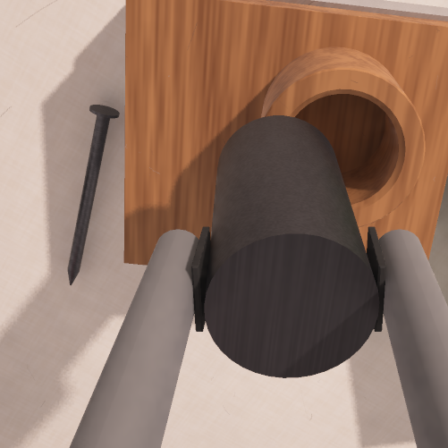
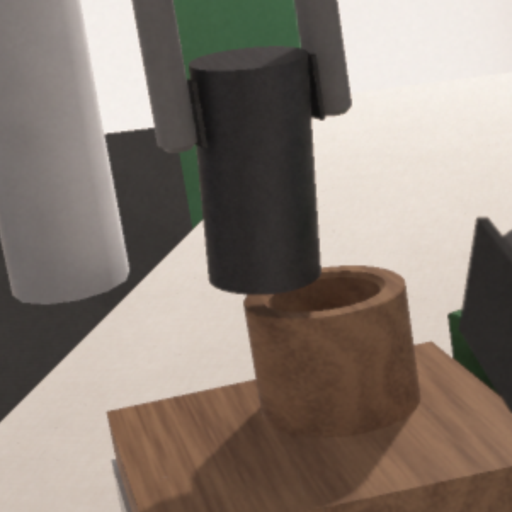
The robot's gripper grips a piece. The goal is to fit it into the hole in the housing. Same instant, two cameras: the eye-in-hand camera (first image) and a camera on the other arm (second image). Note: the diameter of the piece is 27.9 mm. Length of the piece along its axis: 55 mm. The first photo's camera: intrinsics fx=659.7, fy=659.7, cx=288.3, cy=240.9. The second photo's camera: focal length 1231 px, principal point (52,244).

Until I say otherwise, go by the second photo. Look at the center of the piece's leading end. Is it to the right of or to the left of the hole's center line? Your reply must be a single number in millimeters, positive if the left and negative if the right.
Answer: +14
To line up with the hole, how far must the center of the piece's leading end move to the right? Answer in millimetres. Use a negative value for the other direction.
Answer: +14
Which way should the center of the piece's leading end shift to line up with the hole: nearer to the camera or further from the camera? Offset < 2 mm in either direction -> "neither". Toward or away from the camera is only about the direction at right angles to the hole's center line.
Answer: further
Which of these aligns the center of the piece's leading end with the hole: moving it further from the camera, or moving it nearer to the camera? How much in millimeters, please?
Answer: 7 mm further
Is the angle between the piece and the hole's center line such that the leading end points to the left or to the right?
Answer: left
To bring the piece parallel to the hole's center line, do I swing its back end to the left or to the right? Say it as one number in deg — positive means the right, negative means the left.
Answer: -4
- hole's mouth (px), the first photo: (341,153)
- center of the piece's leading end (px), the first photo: (277,173)
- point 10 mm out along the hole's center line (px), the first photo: (344,166)
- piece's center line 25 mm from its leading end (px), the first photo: (283,223)
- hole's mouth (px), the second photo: (322,290)
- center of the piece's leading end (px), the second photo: (264,274)
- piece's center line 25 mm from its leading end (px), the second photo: (257,178)
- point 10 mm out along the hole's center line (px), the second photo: (317,253)
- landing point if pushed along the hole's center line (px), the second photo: (269,307)
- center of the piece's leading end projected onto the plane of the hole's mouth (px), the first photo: (278,161)
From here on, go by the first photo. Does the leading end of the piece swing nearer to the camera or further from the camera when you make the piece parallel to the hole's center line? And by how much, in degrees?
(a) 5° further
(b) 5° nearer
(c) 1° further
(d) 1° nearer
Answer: a
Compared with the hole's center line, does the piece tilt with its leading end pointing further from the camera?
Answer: no
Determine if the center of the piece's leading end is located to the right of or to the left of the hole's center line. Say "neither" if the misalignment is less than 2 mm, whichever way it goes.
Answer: left
